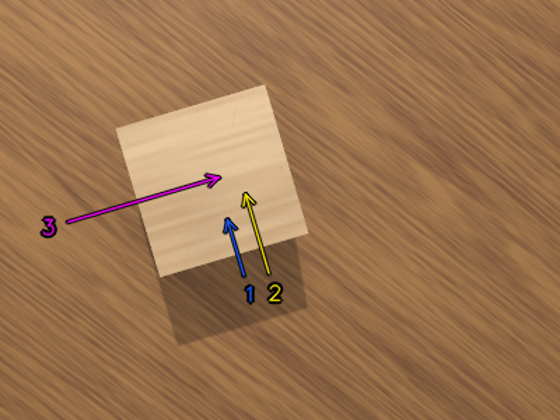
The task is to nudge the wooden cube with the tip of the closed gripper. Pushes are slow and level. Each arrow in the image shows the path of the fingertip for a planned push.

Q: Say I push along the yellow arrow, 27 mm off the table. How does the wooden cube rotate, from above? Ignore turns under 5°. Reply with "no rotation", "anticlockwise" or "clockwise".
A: anticlockwise
